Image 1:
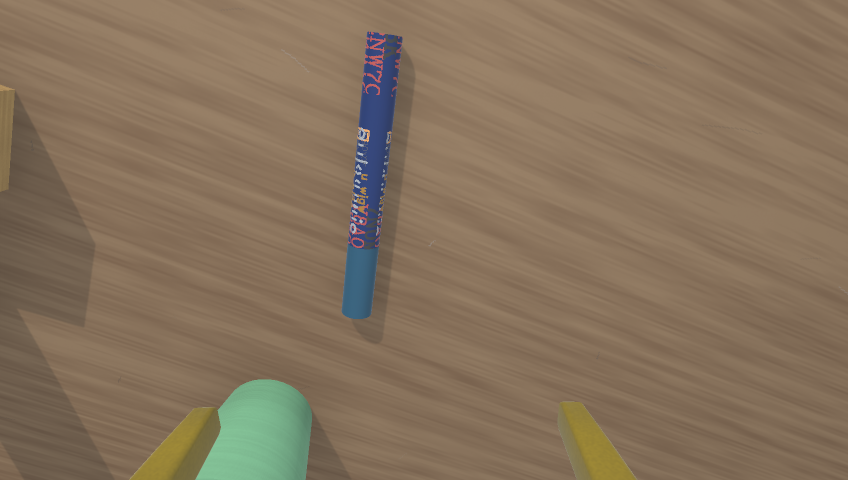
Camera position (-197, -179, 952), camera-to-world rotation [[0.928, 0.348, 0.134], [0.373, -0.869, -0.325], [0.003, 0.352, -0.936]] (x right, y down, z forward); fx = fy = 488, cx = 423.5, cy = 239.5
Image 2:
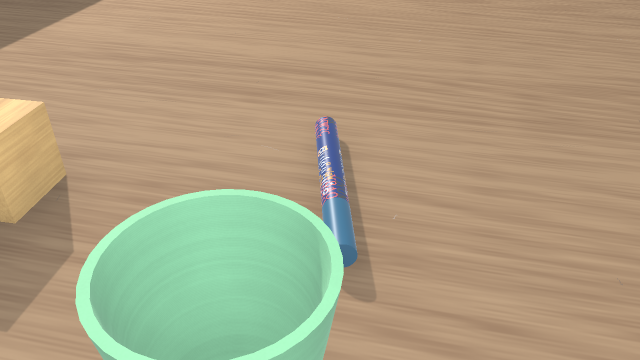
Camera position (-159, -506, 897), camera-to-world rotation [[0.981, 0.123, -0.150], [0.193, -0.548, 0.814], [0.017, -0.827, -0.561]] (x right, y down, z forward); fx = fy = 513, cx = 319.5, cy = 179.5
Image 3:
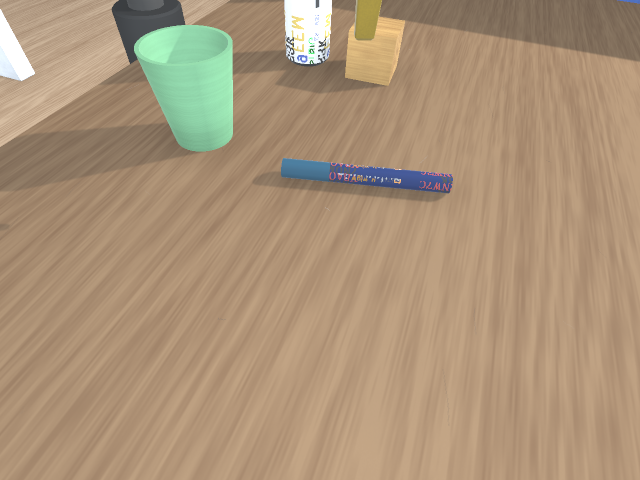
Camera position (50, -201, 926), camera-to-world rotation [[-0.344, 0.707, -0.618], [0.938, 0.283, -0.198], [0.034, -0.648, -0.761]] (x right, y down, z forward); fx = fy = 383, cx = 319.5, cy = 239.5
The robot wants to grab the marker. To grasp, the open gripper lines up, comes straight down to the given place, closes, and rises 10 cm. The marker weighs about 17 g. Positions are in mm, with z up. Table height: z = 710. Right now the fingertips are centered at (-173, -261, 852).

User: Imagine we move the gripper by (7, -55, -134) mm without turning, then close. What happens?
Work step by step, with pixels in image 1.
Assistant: Open fingertips: (302, 327) and (458, 325)
Their height above the table: 8 mm
Way in: clear.
Between the pads: nothing. They close 4 mm to the side of it.
Answer: The fingers miss it, and close on air.
